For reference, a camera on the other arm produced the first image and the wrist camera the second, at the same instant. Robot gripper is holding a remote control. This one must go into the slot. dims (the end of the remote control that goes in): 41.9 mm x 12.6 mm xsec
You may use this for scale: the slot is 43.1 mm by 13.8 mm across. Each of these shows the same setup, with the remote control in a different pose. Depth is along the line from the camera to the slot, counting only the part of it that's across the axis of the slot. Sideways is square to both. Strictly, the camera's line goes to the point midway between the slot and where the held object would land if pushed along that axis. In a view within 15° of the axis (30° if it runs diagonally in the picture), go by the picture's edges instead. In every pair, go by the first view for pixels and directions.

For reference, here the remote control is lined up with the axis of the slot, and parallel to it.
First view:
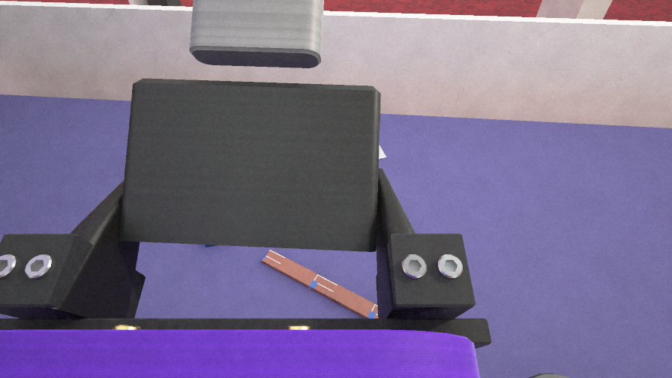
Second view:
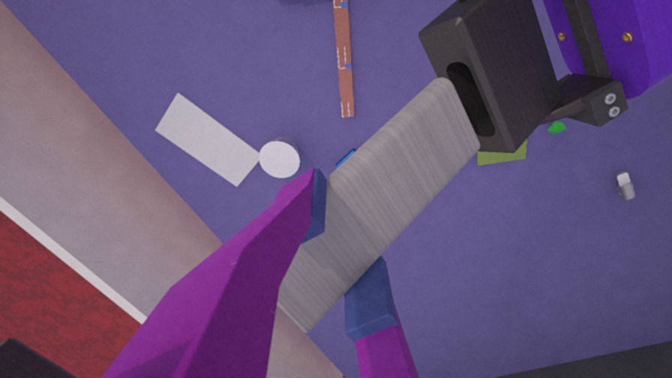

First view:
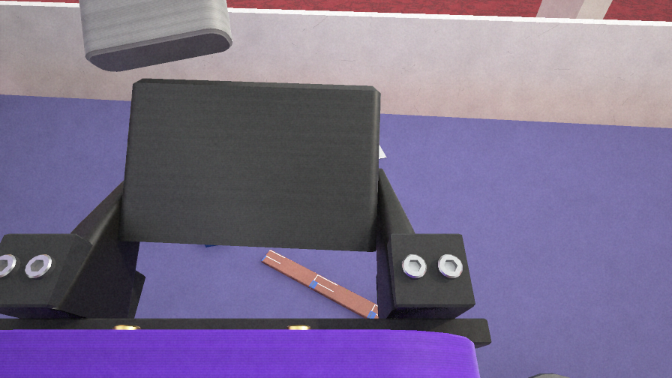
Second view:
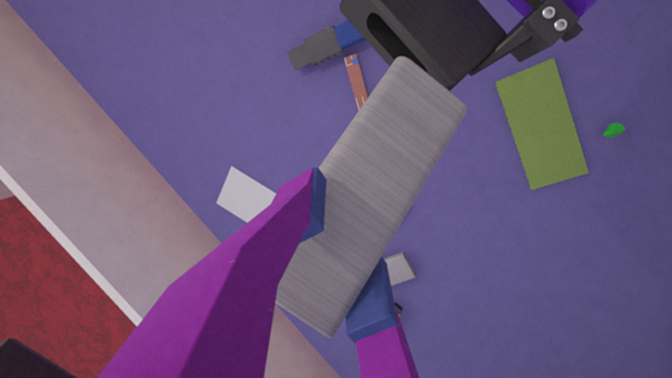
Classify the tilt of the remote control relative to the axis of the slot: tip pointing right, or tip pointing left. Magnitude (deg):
Right, 11.2°

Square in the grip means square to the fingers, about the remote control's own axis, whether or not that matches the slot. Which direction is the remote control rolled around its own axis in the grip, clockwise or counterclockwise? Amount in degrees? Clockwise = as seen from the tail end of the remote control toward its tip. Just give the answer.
Counterclockwise, 22.1°

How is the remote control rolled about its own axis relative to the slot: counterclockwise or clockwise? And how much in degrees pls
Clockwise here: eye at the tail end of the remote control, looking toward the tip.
Clockwise, 1.4°
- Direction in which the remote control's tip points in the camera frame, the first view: [0.17, 0.98, -0.10]

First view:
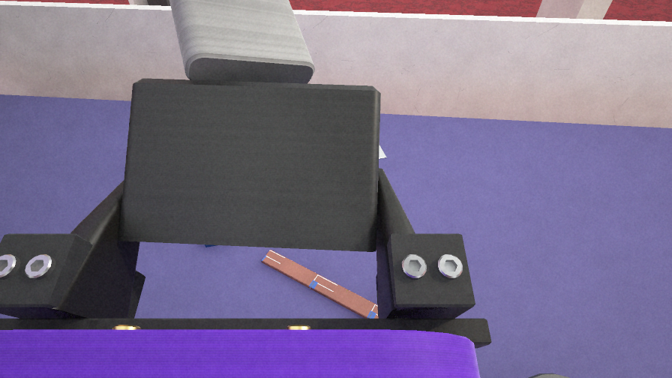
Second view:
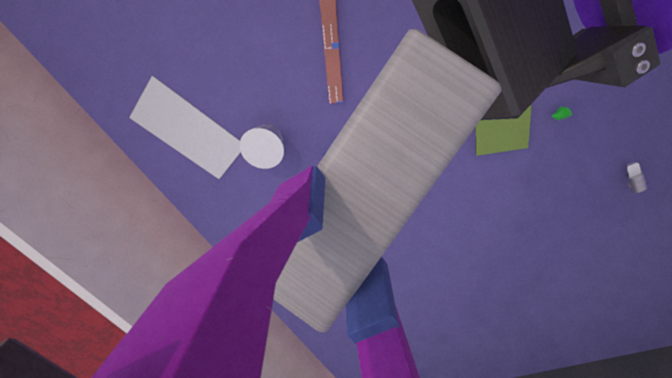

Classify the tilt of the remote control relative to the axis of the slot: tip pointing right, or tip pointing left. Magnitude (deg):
Right, 16.0°

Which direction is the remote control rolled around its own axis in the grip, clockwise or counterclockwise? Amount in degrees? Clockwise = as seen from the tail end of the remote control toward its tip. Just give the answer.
Counterclockwise, 26.2°

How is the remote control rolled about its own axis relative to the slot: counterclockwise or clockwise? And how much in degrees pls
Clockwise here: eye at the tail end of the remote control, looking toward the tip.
Counterclockwise, 29.3°

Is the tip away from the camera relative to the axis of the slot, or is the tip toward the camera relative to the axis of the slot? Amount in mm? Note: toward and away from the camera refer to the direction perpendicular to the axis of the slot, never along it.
Toward, 0.1 mm
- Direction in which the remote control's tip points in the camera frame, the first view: [0.32, 0.88, -0.35]

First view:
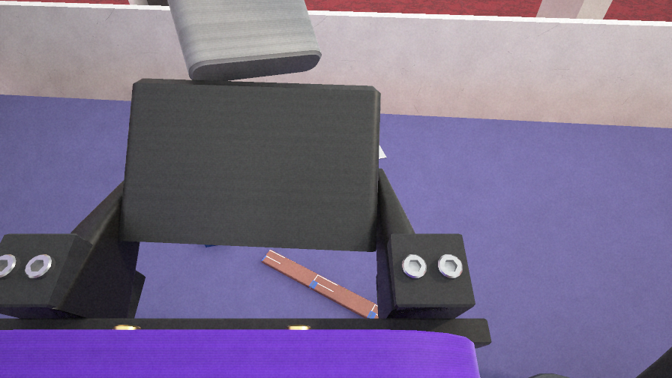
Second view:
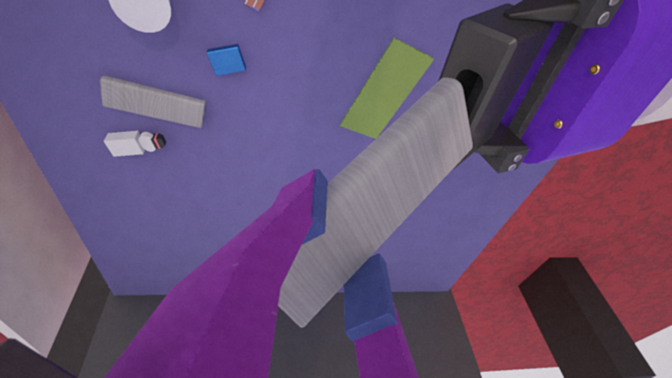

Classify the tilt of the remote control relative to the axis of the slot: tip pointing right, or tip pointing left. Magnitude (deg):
Right, 19.0°

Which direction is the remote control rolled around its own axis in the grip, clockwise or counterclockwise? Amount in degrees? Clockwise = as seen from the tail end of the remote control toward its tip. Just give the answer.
Clockwise, 15.7°

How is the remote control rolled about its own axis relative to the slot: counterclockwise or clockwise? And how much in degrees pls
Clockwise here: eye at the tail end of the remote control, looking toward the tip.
Counterclockwise, 22.7°

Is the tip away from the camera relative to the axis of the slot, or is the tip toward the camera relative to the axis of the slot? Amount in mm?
Toward, 3.8 mm
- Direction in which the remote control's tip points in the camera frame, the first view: [0.30, 0.95, -0.10]

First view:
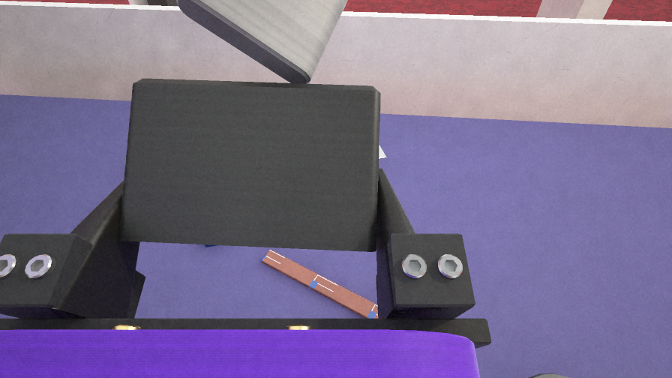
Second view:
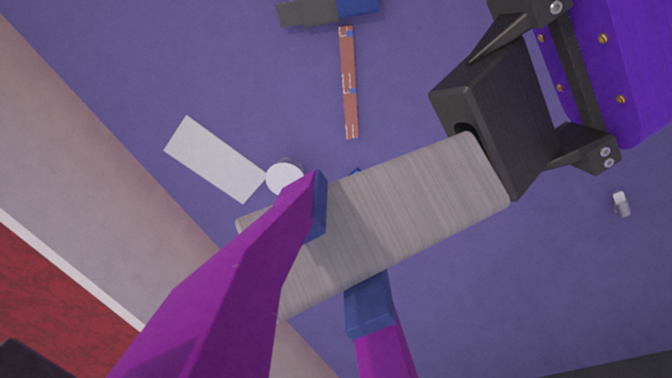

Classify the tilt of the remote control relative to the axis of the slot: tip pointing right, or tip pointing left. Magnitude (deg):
Left, 21.0°

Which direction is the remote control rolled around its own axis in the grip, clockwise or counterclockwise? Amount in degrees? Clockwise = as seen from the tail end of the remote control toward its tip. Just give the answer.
Counterclockwise, 31.2°

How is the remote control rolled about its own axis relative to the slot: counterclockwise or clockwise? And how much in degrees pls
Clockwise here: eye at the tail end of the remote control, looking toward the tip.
Counterclockwise, 30.2°

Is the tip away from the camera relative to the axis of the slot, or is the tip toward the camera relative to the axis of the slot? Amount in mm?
Toward, 10.6 mm
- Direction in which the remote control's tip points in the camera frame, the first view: [-0.39, 0.91, -0.16]

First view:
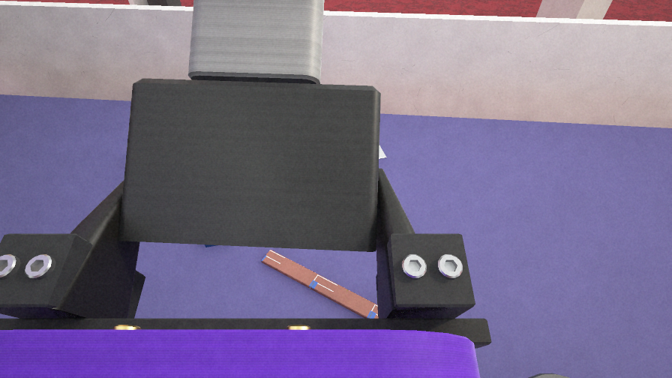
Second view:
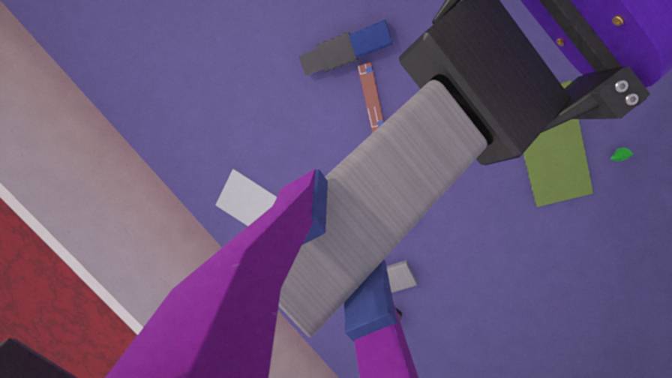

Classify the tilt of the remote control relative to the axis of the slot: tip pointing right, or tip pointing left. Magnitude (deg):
Right, 0.1°

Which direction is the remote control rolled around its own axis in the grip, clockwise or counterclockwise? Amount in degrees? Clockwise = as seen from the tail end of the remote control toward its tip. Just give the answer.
Counterclockwise, 17.8°

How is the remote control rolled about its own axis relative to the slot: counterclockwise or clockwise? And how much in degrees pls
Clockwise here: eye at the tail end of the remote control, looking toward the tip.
0.0°

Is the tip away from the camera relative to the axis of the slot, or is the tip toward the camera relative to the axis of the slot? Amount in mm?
Away, 0.4 mm
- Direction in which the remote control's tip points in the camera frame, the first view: [-0.04, 1.00, -0.08]
